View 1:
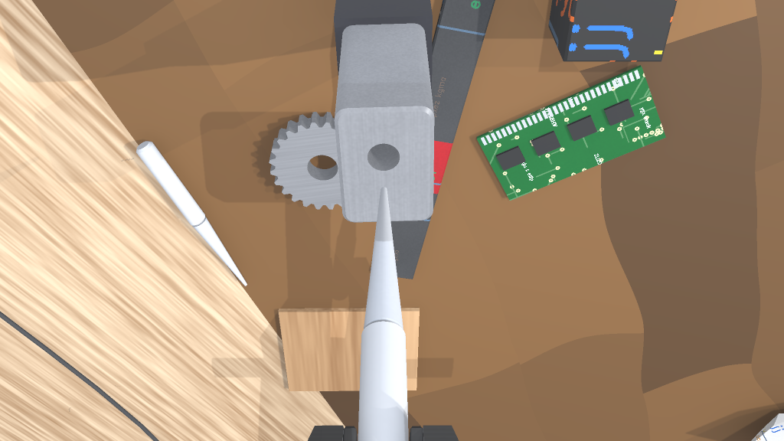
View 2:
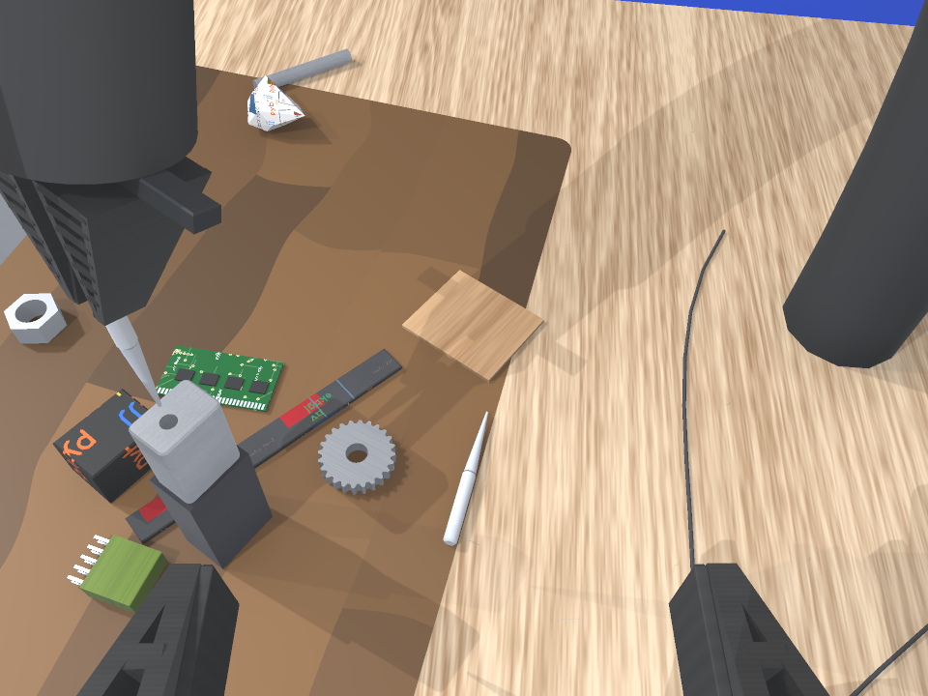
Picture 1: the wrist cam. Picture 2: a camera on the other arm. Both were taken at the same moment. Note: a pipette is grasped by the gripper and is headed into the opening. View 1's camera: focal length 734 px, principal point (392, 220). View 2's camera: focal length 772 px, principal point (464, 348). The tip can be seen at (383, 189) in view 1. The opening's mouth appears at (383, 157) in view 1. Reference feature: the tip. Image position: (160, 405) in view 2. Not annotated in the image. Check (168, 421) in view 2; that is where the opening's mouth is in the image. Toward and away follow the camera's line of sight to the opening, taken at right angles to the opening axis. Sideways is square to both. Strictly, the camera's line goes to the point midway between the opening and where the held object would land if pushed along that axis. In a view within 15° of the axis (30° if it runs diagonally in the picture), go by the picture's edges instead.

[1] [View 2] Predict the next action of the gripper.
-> It's lined up and straight, so slide it straight in.
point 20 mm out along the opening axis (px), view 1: (383, 216)
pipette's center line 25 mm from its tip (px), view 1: (383, 275)
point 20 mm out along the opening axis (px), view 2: (153, 392)
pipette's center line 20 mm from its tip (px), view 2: (143, 374)
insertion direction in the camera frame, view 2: [-0.04, 0.60, 0.80]
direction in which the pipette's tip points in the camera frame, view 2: [-0.04, 0.59, 0.80]
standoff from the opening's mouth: 11.5 mm
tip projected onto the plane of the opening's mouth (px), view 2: (168, 421)
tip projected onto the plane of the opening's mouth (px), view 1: (383, 157)
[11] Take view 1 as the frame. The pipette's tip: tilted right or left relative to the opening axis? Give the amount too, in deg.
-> 0°
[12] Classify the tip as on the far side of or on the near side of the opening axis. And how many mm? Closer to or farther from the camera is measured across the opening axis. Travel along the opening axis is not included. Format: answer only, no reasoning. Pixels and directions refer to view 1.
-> 0.0 mm
